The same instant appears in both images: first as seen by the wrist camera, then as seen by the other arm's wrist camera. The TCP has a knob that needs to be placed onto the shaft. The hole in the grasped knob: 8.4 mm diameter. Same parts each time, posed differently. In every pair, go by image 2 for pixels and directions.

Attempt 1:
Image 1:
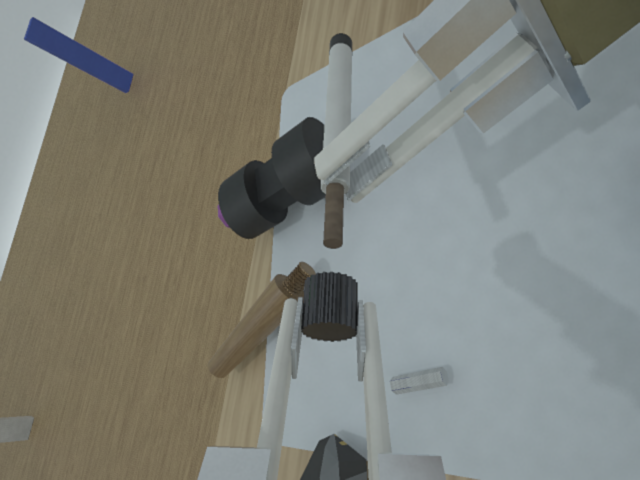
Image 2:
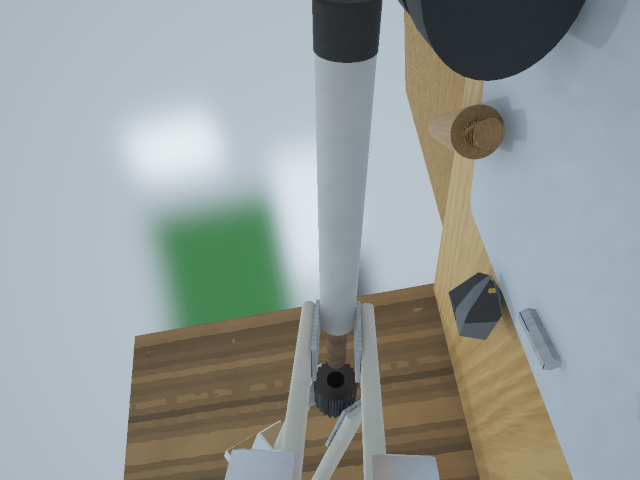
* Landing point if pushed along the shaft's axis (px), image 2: [336, 360]

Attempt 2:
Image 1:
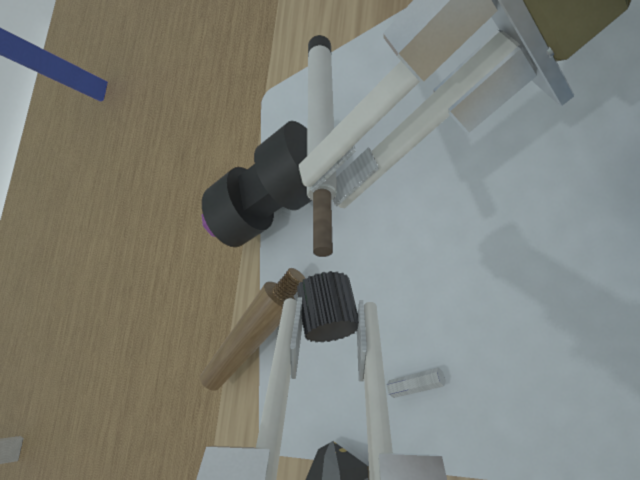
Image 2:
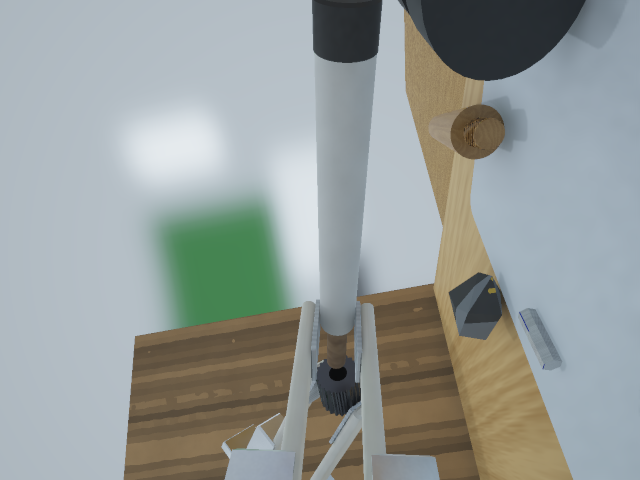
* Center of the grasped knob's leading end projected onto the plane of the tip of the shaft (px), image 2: [338, 358]

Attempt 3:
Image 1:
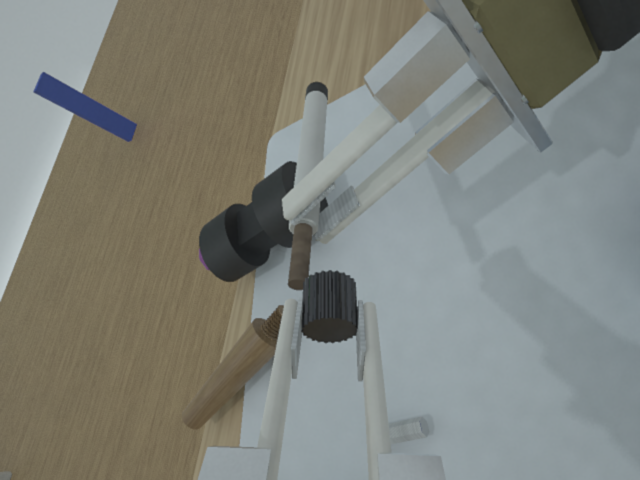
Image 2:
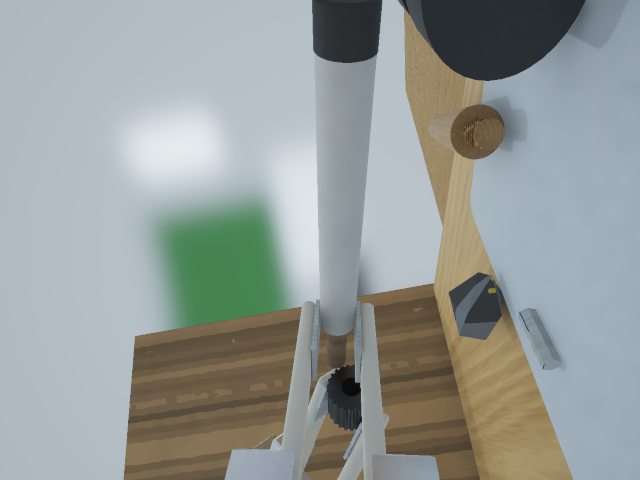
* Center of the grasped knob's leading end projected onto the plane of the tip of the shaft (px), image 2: [351, 385]

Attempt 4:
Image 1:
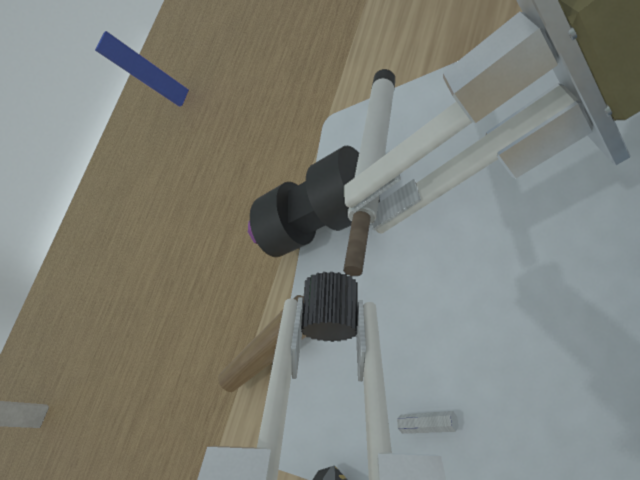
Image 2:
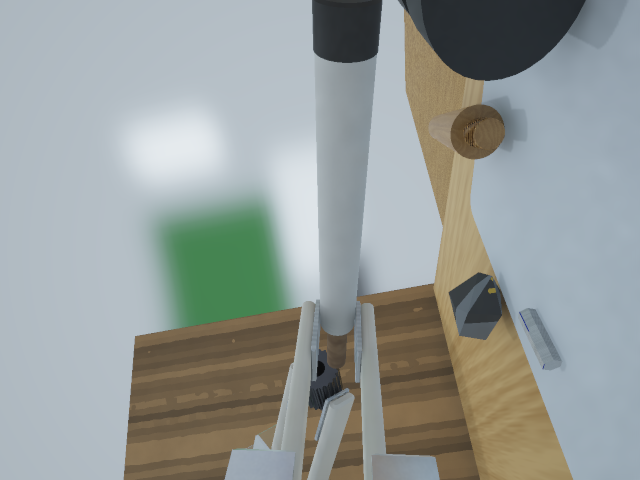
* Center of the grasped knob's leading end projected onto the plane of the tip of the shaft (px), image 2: [315, 356]
